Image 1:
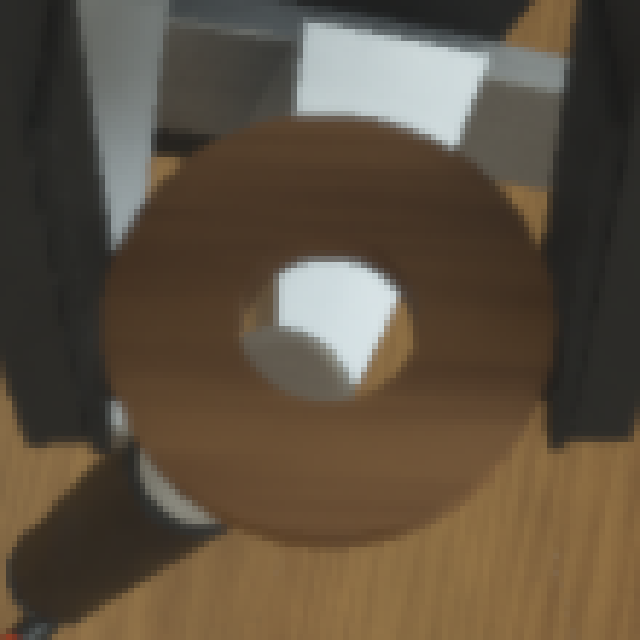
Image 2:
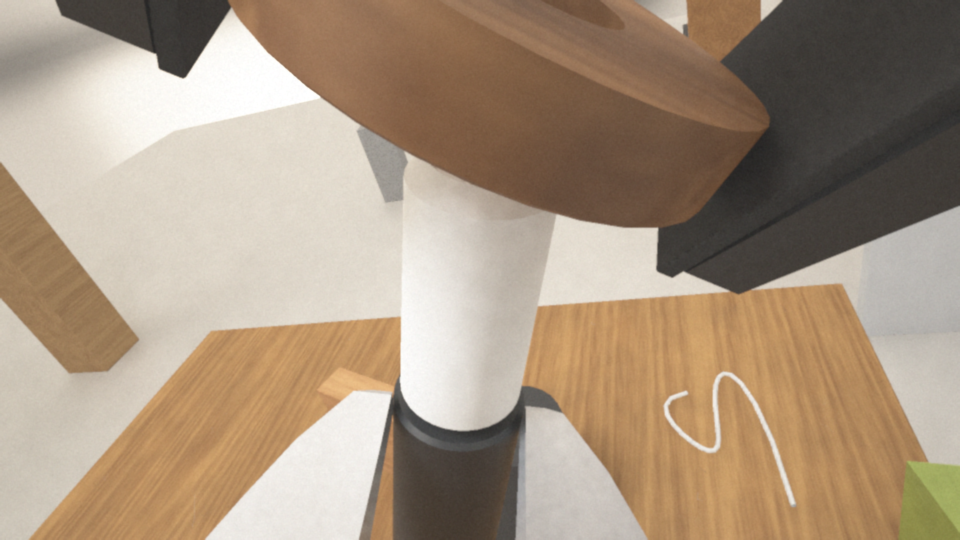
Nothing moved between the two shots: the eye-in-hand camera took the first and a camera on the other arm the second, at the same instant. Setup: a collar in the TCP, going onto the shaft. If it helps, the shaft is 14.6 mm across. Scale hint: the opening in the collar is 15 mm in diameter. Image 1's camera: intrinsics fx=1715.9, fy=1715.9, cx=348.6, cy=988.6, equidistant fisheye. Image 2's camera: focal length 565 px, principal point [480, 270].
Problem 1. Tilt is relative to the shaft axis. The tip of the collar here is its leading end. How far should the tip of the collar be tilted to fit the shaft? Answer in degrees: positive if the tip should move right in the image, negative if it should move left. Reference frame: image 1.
-19.2°
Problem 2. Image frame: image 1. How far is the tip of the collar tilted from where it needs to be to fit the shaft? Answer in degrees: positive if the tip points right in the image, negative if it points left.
+19.2°
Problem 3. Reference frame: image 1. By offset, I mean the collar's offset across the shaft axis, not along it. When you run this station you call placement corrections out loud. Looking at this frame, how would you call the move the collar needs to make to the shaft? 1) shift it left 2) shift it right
1
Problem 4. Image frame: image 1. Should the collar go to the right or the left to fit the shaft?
It should go to the left.
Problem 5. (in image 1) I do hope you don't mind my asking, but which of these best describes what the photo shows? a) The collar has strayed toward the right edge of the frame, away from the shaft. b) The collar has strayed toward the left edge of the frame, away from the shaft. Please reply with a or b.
a
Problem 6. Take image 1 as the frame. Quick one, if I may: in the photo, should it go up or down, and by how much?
Down, 3 mm
